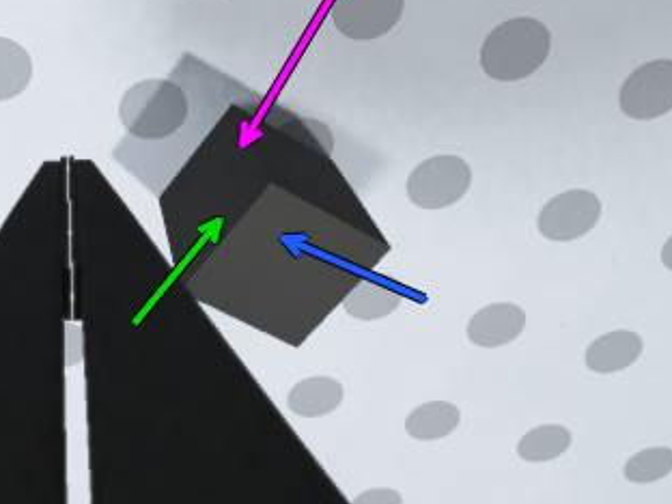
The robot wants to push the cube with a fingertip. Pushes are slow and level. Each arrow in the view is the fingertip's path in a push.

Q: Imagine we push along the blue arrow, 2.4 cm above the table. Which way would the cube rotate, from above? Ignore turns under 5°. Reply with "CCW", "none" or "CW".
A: none
